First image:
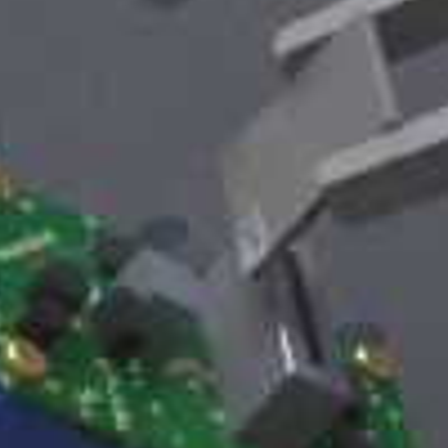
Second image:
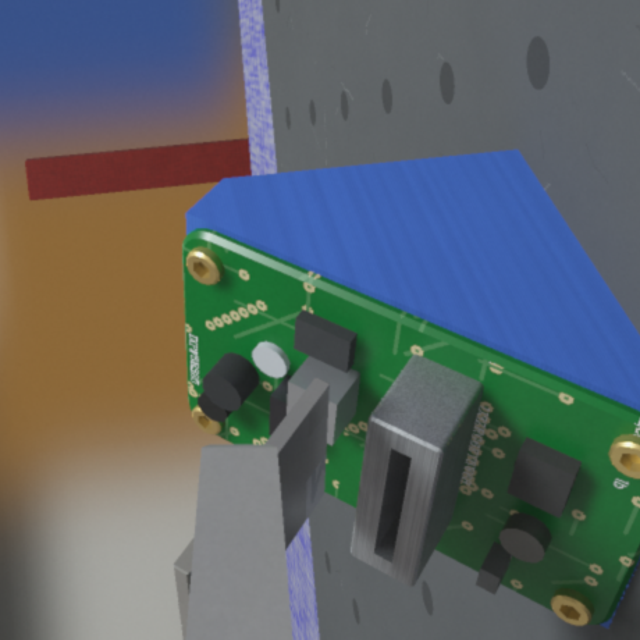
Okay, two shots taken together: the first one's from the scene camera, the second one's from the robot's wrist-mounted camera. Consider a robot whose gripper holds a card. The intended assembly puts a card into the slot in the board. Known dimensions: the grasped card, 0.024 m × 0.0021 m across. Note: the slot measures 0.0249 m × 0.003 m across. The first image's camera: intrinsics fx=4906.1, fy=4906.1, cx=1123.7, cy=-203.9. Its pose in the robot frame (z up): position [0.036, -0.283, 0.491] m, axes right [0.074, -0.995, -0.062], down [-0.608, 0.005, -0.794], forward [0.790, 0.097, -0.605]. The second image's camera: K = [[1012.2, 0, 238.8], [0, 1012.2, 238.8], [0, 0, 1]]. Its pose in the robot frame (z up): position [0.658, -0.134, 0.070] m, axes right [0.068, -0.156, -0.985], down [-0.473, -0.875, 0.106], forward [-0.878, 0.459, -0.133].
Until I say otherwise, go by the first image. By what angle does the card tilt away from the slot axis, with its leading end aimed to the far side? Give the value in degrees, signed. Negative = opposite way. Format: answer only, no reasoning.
1.2
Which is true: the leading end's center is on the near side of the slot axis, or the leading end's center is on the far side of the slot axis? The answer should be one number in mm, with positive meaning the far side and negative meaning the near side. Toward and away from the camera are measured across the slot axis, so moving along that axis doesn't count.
2.5
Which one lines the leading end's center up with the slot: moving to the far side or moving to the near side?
Near side
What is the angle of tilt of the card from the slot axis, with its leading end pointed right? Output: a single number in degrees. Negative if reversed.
-0.9
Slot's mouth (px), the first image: (303, 307)
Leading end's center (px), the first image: (236, 221)
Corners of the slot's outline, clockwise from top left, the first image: (279, 245), (297, 254), (327, 371), (310, 363)
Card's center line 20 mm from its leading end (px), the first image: (327, 124)
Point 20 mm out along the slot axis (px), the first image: (393, 208)
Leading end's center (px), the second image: (320, 437)
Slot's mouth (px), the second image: (391, 508)
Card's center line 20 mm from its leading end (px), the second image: (242, 548)
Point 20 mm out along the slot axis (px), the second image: (321, 620)
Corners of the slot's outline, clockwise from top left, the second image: (391, 448), (411, 458), (392, 563), (373, 553)
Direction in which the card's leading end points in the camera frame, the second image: [0.54, -0.56, 0.62]
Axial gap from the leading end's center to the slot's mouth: 1.9 mm
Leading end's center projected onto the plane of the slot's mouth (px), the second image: (327, 428)
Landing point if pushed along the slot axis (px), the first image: (228, 230)
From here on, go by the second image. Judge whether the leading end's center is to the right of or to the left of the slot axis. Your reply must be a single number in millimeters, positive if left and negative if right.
13.3
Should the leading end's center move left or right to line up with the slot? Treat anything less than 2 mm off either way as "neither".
Right
